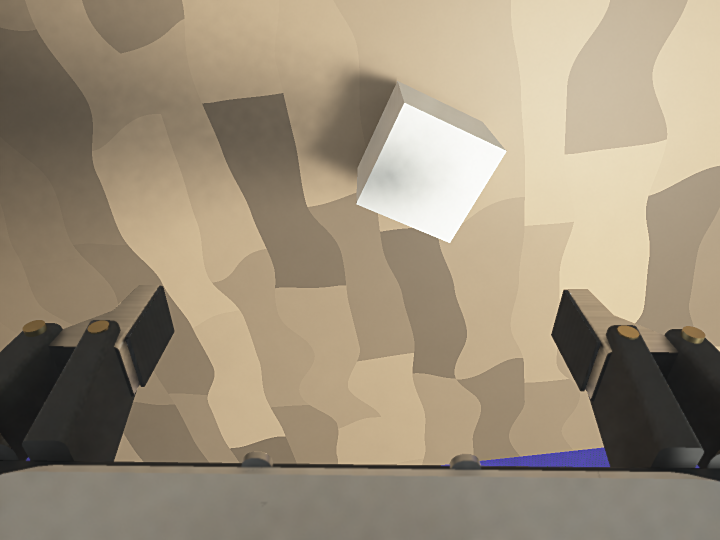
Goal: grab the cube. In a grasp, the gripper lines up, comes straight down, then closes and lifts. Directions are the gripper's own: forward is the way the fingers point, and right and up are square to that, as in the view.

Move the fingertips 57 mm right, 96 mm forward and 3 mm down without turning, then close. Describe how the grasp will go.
A finger hits the cube on the way in.

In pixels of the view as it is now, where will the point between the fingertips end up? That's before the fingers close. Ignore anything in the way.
[488, 192]
